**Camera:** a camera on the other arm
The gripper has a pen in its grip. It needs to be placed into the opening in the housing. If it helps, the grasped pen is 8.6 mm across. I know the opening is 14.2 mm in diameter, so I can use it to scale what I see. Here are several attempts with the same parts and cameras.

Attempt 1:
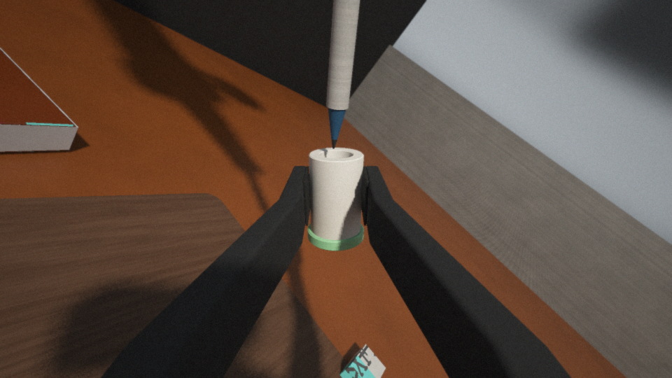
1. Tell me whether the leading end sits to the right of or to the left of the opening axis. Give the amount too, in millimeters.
1.2 mm left
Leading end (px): (333, 148)
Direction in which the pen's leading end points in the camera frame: [-0.09, 0.86, 0.51]
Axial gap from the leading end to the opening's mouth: 2.7 mm

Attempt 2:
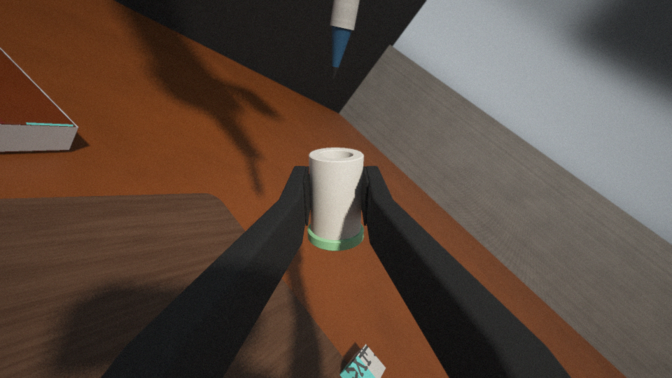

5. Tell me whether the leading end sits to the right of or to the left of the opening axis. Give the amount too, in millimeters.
1.4 mm left
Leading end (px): (333, 78)
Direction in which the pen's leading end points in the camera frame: [-0.18, 0.87, 0.47]
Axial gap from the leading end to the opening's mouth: 30.0 mm

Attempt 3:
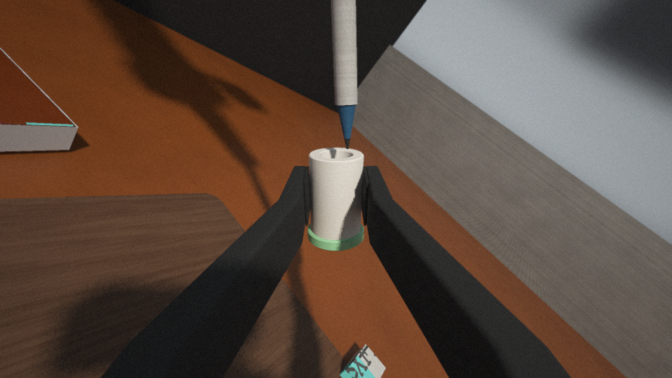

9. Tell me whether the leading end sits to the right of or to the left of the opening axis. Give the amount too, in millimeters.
4.6 mm right
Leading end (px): (347, 148)
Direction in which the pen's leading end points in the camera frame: [0.04, 0.94, 0.33]
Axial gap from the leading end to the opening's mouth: 3.2 mm

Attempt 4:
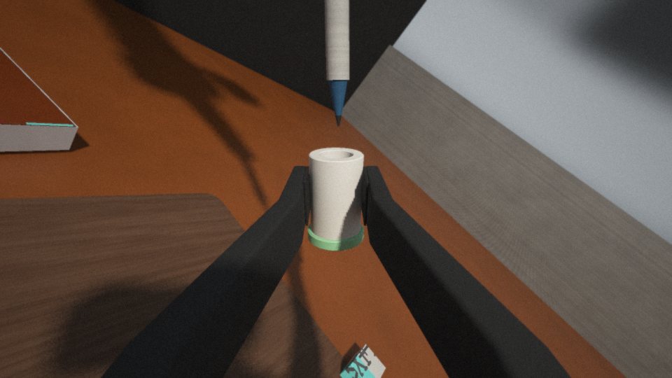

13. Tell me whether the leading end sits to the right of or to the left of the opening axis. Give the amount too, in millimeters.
0.8 mm right
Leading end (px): (338, 126)
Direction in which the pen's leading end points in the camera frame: [0.02, 0.94, 0.34]
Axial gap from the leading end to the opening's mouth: 12.1 mm
